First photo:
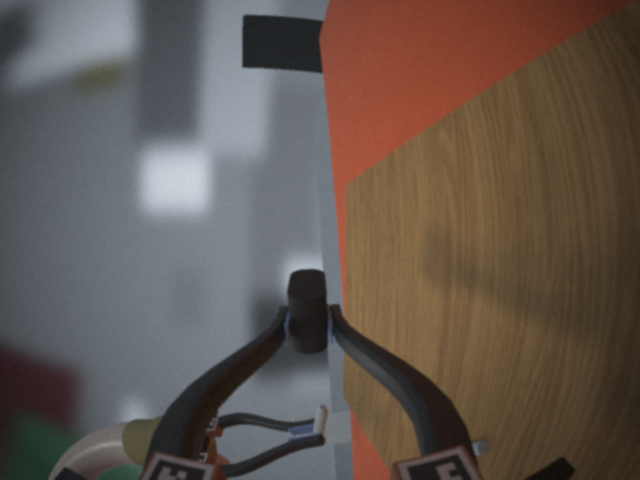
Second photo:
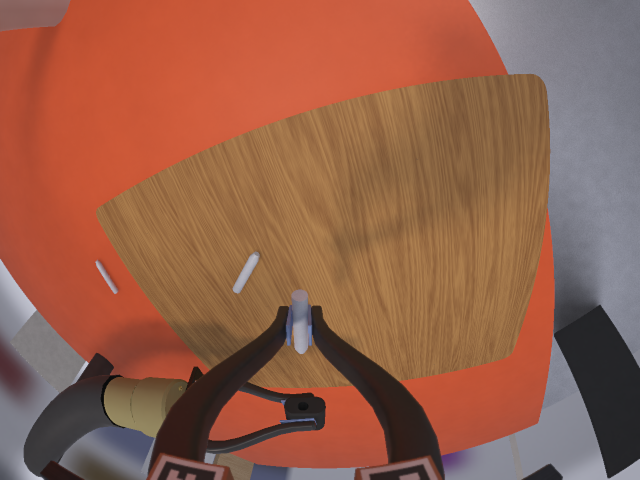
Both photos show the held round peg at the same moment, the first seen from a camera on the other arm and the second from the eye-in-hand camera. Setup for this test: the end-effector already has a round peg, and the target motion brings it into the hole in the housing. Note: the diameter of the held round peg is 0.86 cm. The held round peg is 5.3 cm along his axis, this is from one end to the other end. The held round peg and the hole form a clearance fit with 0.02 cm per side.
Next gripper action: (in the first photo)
Swing the round peg's tail end 7° to the right, pivoting on its tip. Move the round peg 5.7 mm to the left and 1.1 mm nearer to the camera. Then push it straight in.
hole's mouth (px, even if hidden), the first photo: (309,337)
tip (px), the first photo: (323,407)
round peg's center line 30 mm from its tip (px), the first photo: (319,427)
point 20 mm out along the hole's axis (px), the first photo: (311,363)
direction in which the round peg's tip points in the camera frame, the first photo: [0.10, -0.95, -0.30]
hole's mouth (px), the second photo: (302,406)
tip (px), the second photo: (301,351)
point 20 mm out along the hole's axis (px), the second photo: (302,394)
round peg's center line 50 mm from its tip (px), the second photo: (299,299)
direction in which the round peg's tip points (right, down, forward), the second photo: [-0.04, 0.84, 0.54]
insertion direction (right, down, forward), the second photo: [-0.02, 0.90, 0.43]
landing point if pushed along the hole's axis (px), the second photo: (304,400)
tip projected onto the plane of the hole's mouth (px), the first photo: (319,336)
